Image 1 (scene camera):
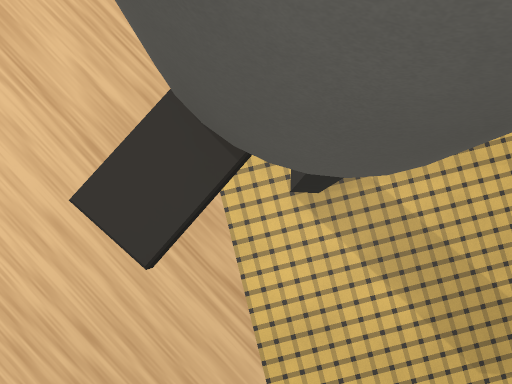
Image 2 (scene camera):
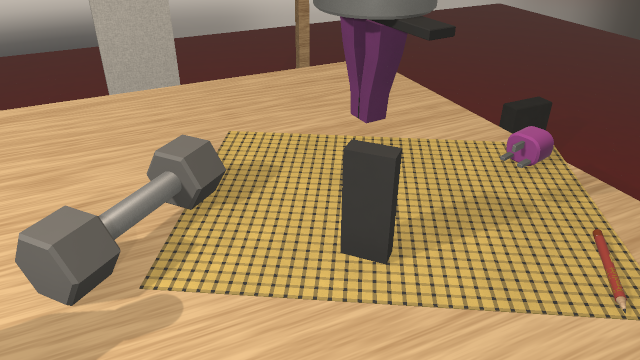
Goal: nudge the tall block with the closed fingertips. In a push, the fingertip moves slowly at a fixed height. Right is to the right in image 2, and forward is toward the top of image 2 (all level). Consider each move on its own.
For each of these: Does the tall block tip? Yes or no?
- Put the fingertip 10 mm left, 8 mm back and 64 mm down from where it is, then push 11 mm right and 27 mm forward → Yes
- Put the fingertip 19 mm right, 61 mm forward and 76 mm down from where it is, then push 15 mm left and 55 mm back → Yes
